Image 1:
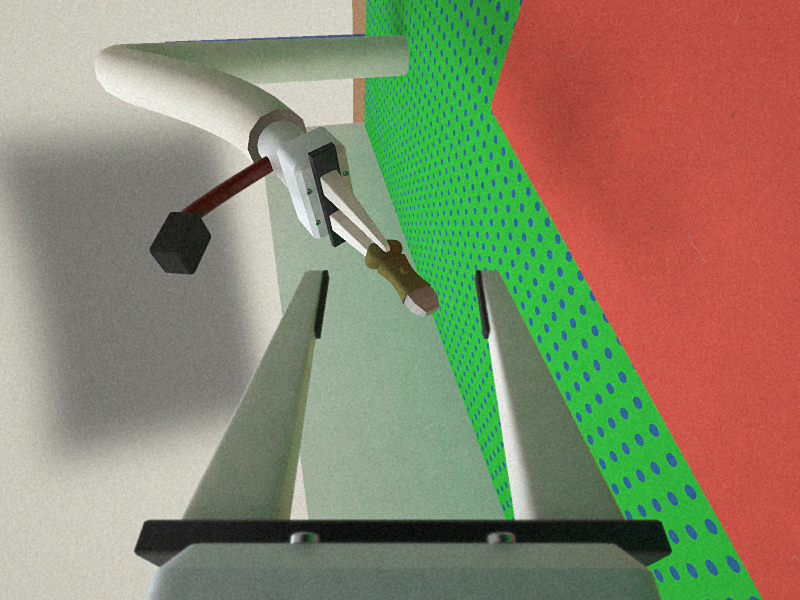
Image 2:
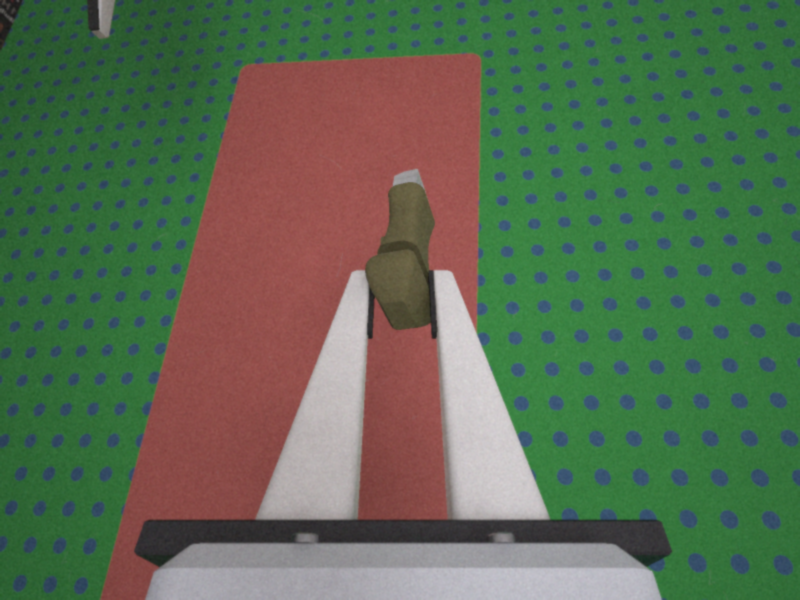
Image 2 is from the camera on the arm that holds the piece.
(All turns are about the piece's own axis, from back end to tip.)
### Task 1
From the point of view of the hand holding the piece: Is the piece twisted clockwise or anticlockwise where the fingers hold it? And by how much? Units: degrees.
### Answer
18.0° anticlockwise
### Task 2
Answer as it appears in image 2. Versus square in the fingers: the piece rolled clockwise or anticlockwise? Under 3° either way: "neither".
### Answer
anticlockwise
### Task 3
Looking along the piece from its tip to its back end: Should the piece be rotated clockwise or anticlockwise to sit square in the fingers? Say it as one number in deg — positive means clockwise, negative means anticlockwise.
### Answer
-18.0
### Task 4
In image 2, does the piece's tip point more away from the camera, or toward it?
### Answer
away
